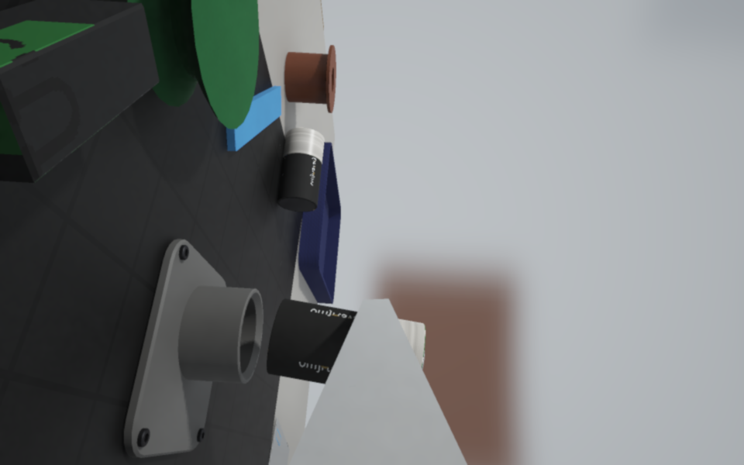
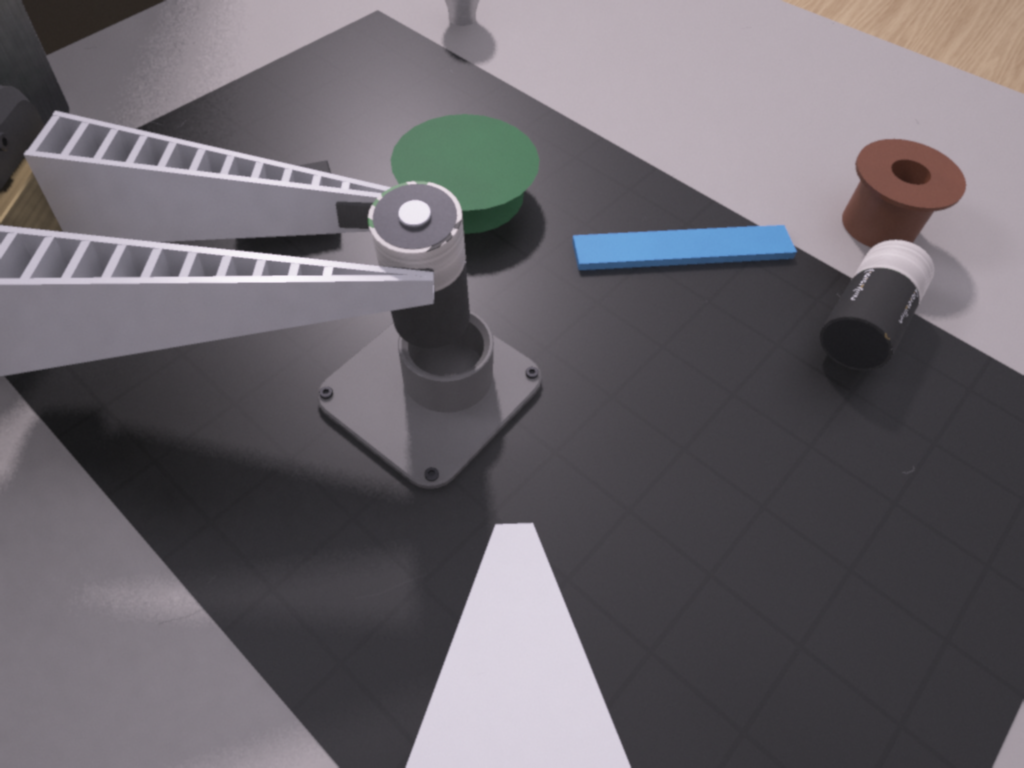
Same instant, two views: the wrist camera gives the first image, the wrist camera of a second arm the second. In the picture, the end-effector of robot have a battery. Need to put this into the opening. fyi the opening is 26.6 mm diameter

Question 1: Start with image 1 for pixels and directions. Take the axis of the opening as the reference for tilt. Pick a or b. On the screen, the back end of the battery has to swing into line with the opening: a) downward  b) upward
b

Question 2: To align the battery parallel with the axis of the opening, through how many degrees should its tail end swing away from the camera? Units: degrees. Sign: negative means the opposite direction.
-2

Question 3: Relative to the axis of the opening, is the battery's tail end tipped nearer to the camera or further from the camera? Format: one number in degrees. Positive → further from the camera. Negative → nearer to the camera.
2

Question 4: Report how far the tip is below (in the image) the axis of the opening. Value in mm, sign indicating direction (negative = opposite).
-0.5

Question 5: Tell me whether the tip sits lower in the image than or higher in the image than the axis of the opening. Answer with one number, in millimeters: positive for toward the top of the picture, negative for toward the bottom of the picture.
0.5

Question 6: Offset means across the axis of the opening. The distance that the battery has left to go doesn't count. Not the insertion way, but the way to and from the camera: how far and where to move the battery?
5.6 mm farther from the camera

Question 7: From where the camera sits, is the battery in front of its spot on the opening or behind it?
in front
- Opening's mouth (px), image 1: (252, 335)
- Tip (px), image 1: (276, 335)
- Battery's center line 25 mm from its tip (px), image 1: (347, 348)
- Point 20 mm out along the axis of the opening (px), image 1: (307, 338)
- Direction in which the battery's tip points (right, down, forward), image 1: [-0.98, -0.18, 0.01]
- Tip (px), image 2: (431, 316)
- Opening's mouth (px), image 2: (445, 341)
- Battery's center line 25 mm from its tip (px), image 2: (424, 270)
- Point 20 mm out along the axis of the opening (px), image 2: (443, 303)
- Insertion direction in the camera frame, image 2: [-0.03, 0.57, 0.82]
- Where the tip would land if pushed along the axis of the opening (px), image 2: (433, 334)
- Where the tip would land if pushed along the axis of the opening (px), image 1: (248, 333)
